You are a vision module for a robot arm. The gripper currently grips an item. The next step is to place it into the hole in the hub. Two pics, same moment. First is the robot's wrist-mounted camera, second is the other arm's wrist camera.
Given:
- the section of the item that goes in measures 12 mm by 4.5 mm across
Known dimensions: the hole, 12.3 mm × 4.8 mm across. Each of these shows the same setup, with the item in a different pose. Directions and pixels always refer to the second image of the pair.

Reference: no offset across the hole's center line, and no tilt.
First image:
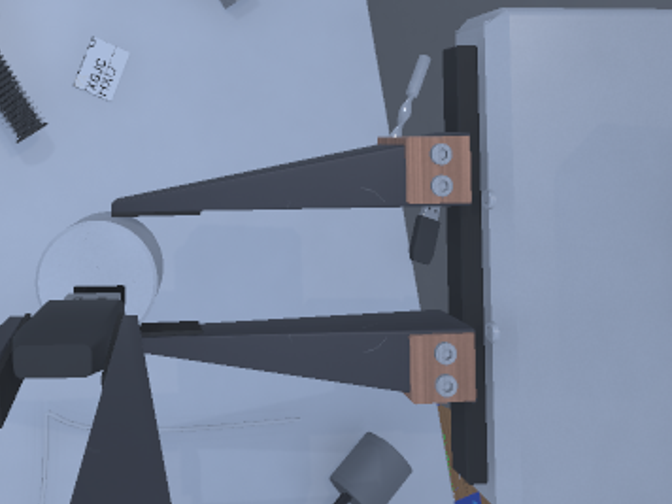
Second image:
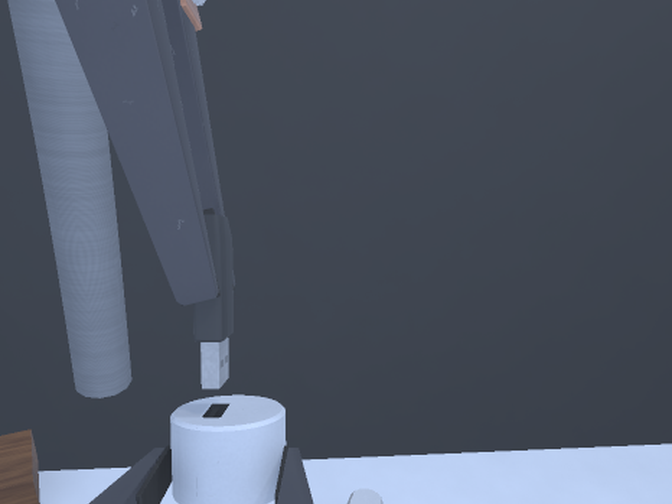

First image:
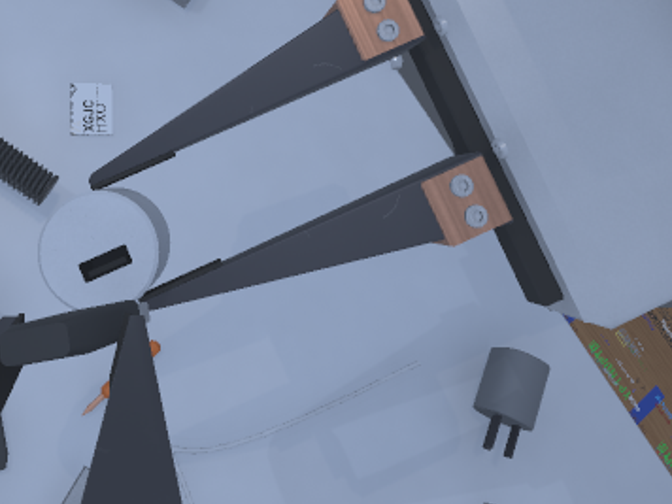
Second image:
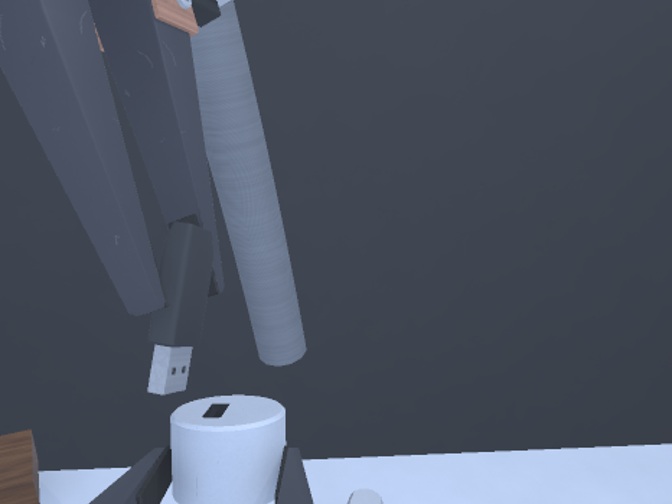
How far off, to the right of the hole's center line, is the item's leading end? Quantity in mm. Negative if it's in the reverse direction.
-12.1

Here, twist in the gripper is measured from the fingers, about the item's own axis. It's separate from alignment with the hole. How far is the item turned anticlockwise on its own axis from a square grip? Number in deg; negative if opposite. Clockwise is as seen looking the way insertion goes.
11
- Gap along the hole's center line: 5.2 mm

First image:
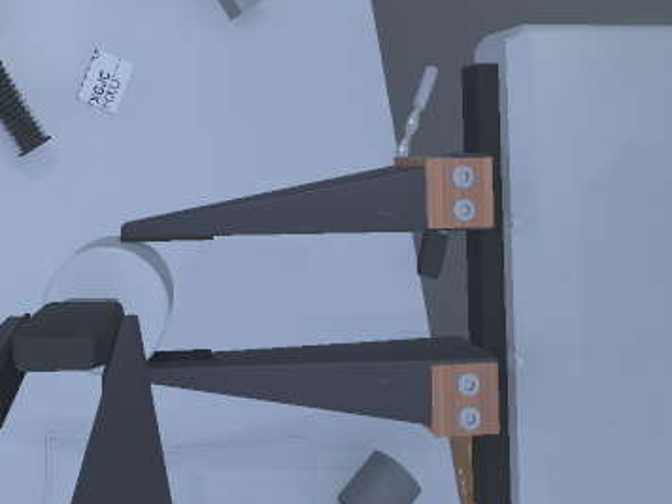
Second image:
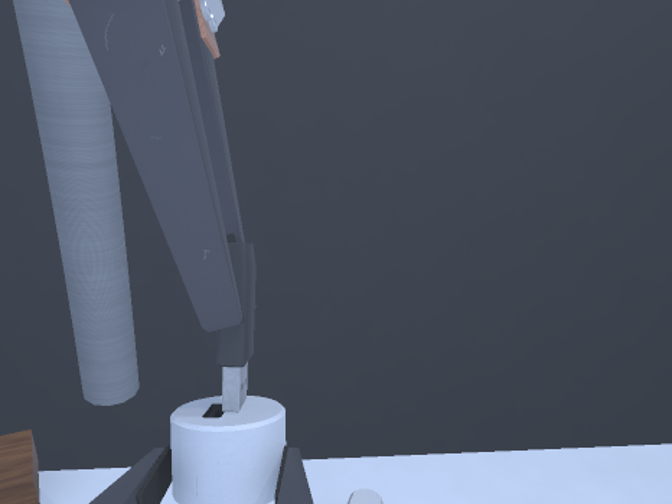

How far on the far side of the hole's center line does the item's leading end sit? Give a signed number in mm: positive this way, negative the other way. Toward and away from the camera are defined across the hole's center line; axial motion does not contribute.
2.9

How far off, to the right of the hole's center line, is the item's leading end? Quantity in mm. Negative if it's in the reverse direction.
4.7

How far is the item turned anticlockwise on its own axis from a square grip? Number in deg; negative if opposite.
0
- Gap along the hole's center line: 0.4 mm

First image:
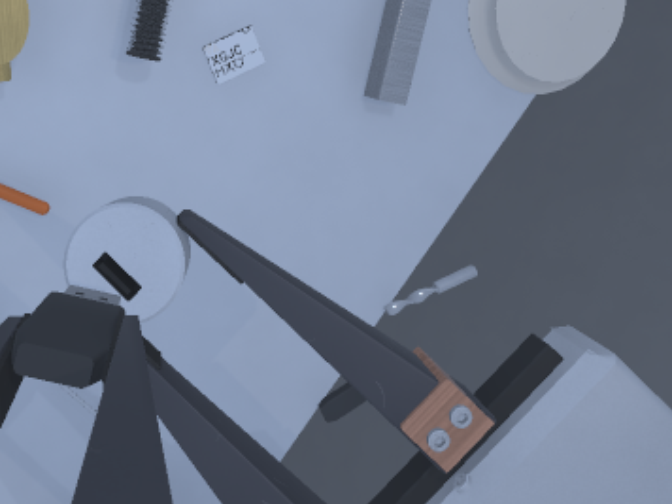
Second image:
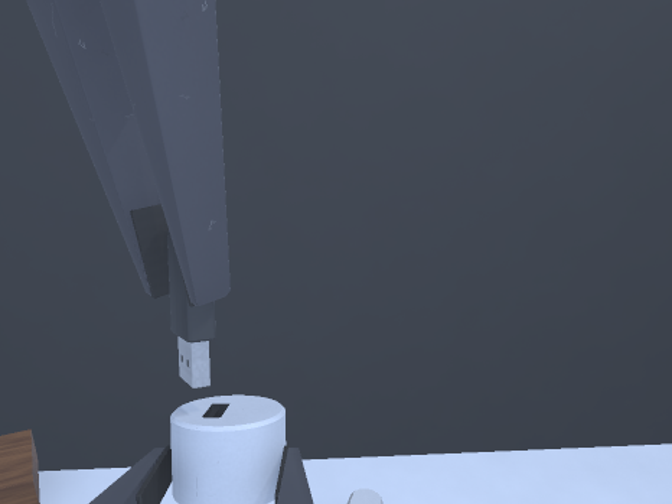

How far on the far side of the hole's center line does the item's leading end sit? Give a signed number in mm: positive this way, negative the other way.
1.6

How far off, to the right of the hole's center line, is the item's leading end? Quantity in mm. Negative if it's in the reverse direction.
-5.3

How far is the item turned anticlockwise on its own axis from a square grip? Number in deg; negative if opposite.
-13
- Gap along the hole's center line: 7.5 mm

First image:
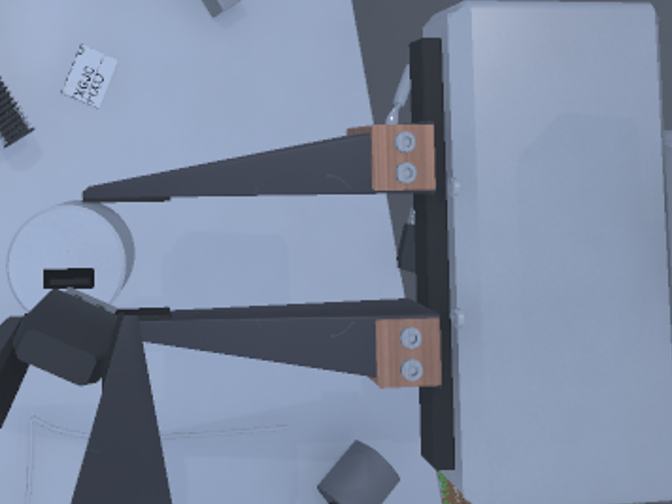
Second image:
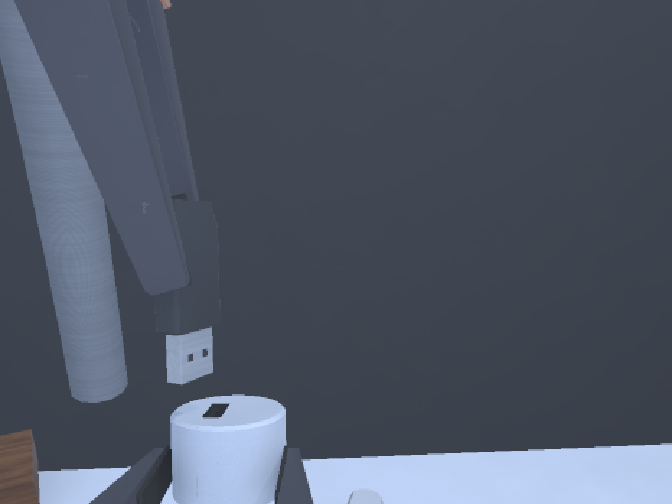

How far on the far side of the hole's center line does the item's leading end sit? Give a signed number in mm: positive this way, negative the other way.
-5.4

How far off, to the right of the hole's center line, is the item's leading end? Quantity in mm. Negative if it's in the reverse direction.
-5.9

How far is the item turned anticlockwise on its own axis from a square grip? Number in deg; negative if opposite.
-24
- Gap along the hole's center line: 10.2 mm

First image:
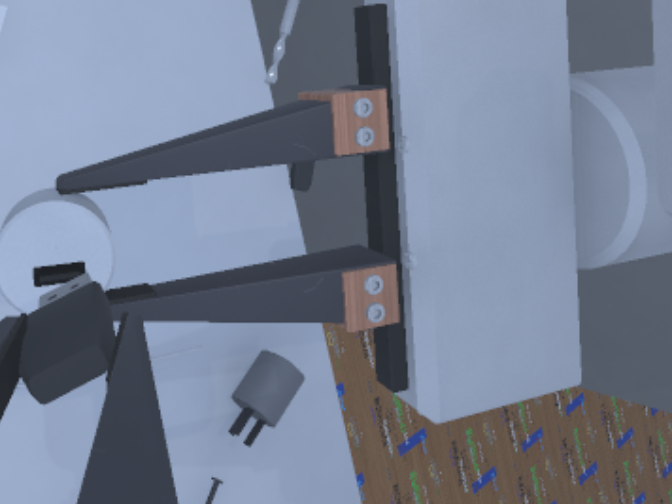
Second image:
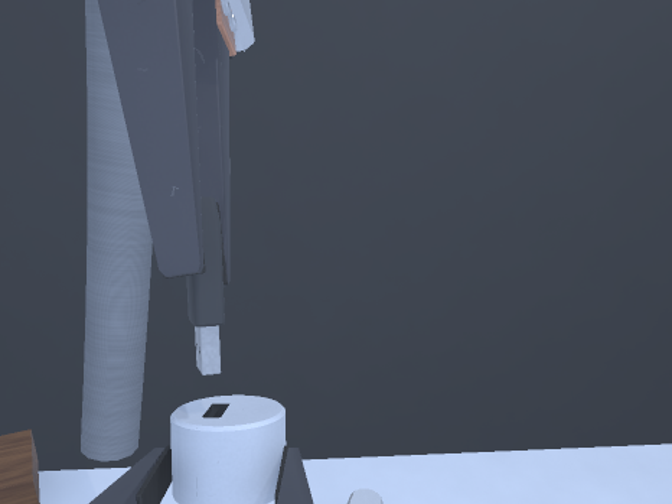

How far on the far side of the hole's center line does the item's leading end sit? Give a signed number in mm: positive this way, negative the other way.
-1.4

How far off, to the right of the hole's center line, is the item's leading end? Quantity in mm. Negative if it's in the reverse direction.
-1.7

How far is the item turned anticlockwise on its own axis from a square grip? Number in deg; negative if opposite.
24
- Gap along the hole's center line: 10.9 mm
